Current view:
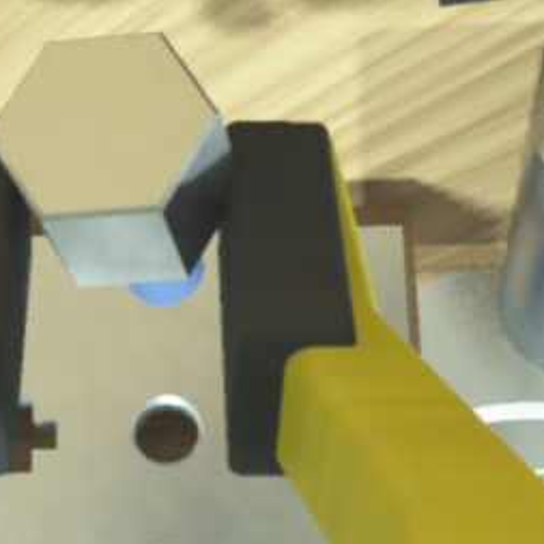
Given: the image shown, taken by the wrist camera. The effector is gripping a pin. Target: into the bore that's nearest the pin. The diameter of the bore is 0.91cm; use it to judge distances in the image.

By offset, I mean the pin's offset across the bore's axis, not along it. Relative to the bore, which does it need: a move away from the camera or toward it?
toward

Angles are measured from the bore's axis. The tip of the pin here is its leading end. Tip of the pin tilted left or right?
Right

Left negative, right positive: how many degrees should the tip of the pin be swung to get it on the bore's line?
-5.9°
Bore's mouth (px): (166, 431)
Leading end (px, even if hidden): (166, 274)
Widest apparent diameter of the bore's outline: 65 px
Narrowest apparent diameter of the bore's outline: 61 px
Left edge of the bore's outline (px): (134, 437)
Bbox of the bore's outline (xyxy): [134, 400, 198, 461]
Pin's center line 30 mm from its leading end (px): (108, 138)
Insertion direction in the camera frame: [0.01, 0.35, 0.94]
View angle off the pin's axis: 27.4°
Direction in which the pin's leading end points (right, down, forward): [0.12, 0.35, 0.93]

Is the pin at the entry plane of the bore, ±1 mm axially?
No
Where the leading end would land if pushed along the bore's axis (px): (191, 409)
